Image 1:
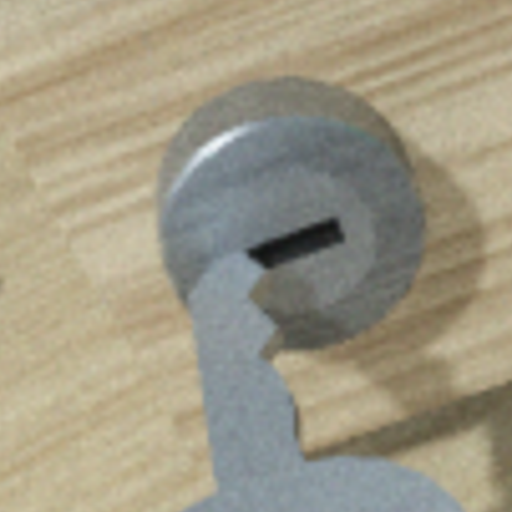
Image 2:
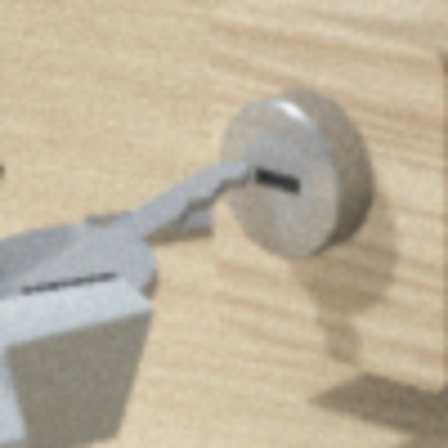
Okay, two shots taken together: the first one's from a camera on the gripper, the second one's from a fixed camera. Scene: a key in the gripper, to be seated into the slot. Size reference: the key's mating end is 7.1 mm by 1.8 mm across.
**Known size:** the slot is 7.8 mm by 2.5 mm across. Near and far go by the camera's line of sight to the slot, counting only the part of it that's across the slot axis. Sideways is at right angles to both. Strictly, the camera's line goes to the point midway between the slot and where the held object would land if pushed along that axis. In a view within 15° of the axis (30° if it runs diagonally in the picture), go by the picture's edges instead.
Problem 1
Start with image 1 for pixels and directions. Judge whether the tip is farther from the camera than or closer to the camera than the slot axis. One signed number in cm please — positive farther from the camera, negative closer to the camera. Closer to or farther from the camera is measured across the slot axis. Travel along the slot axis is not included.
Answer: 0.0
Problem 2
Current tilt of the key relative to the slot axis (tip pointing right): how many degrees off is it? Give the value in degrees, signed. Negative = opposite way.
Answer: 0
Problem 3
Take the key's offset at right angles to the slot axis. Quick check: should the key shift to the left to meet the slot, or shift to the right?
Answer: It should shift to the right.
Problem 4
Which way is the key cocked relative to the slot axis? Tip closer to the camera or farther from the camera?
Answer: Closer
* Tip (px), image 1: (230, 263)
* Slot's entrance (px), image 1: (296, 244)
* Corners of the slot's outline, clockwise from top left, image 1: (245, 248), (336, 215), (346, 240), (256, 273)
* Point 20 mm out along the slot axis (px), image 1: (328, 392)
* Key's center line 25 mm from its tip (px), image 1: (270, 502)
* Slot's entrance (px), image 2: (277, 181)
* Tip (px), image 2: (243, 168)
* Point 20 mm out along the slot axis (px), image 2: (175, 221)
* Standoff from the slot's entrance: 0.1 cm
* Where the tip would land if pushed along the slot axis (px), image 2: (247, 166)
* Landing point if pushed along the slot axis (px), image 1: (229, 259)
